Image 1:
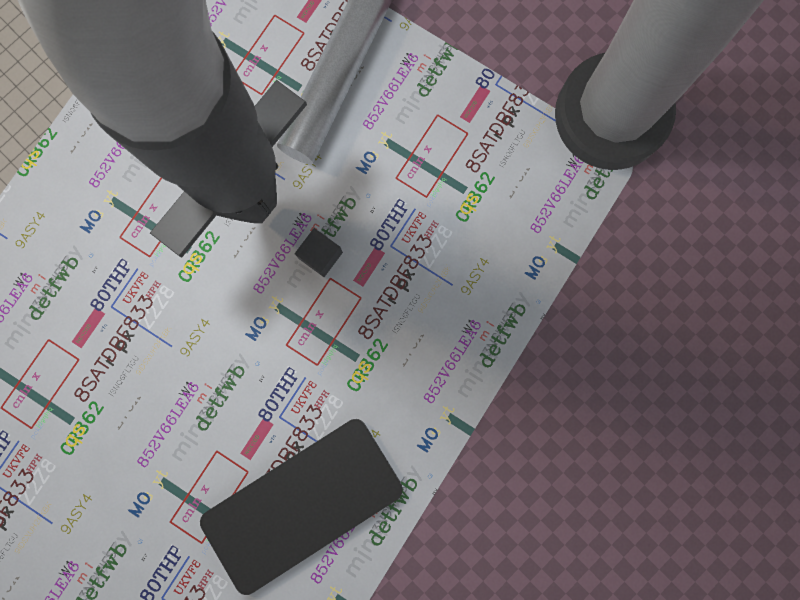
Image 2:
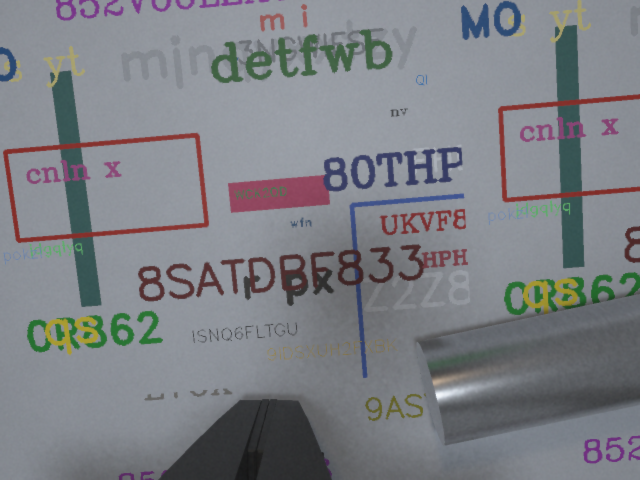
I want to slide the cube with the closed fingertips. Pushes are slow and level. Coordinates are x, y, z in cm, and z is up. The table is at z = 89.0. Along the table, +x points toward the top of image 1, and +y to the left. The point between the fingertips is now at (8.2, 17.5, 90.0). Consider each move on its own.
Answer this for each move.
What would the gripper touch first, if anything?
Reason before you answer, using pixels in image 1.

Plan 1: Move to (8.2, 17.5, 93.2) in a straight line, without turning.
Path of the gripper's tip: (265, 211) to (256, 201)
Height above the table: 1.0 cm to 4.2 cm
Nothing is in the way.
Answer: Nothing

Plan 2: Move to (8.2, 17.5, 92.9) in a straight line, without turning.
Path of the gripper's tip: (265, 211) to (257, 202)
Height above the table: 1.0 cm to 3.9 cm
Nothing is in the way.
Answer: Nothing

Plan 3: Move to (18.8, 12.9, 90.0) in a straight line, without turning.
Path of the gripper's tip: (265, 211) to (326, 80)
Height above the table: 1.0 cm to 1.0 cm
After 3.6 cm, a finger hits the solid steel rod at (285, 145).
Answer: The solid steel rod
